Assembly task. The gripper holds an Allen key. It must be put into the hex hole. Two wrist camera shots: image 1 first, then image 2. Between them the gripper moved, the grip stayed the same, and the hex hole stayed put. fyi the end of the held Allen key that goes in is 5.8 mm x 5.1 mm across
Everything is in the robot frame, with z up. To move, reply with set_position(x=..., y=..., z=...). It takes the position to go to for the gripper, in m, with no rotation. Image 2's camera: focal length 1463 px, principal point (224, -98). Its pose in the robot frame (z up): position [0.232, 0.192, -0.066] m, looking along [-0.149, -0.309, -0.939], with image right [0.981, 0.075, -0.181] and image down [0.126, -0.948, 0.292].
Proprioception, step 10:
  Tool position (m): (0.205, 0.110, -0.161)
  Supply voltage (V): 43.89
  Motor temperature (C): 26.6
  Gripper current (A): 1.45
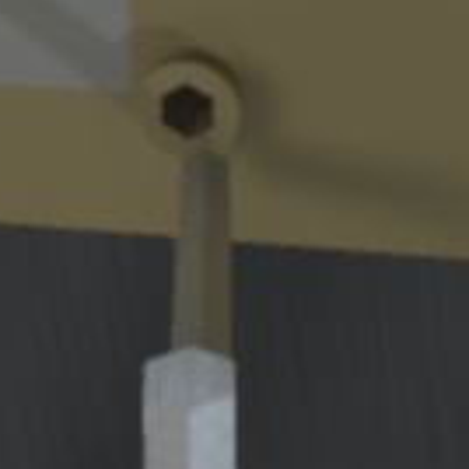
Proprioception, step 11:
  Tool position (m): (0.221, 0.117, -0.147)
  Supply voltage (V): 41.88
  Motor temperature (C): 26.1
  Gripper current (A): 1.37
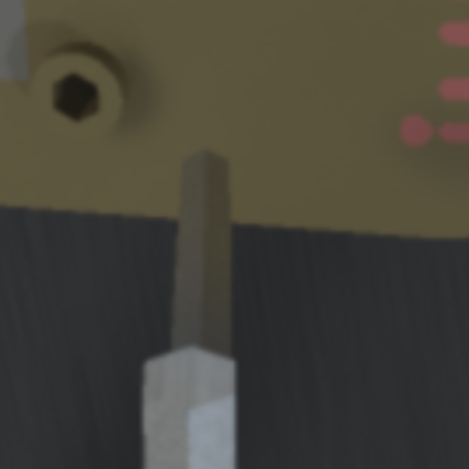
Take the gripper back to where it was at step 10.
set_position(x=0.205, y=0.110, z=-0.161)
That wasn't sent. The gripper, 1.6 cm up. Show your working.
Now at (0.221, 0.117, -0.147)
Move by (0.000, 0.000, 0.016)
x: 0.221 + 0.000 = 0.221
y: 0.117 + 0.000 = 0.117
z: -0.147 + 0.016 = -0.131
Answer: set_position(x=0.221, y=0.117, z=-0.131)
